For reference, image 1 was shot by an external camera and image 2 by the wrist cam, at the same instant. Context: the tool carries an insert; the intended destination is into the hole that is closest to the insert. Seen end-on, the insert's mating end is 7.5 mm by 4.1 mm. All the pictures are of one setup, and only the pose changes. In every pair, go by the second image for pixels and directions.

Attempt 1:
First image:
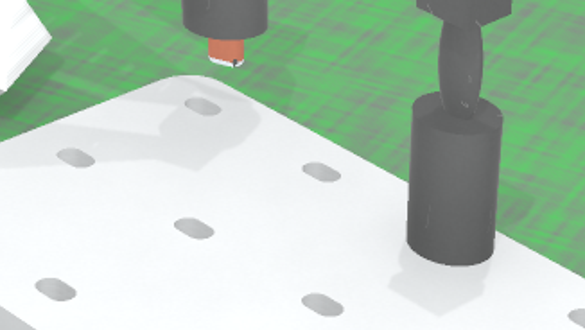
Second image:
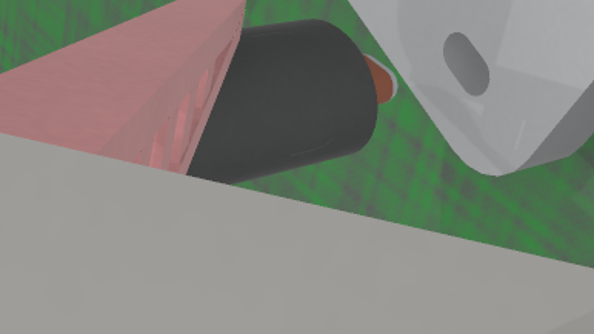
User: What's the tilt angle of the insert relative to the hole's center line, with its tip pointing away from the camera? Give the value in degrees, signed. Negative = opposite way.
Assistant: 1
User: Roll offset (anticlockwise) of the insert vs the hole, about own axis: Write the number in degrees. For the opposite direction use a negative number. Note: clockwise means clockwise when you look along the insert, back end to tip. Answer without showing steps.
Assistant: 19
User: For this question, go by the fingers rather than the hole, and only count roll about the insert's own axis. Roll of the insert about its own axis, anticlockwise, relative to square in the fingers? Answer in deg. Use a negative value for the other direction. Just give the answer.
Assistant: -2
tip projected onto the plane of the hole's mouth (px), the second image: (438, 66)
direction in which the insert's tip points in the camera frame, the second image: [0.66, -0.16, 0.73]

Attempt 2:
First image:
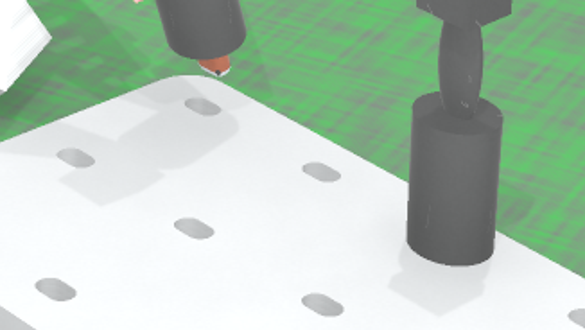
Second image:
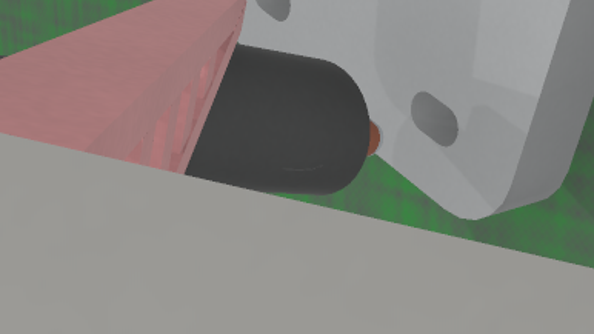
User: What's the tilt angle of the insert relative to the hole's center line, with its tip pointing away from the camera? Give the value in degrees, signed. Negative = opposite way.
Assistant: 10
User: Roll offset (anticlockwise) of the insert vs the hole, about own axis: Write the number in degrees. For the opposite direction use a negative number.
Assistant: 0
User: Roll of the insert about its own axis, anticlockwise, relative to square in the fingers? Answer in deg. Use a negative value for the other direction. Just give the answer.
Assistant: 0
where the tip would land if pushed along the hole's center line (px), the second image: (419, 120)
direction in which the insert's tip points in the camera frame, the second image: [0.59, 0.09, 0.80]
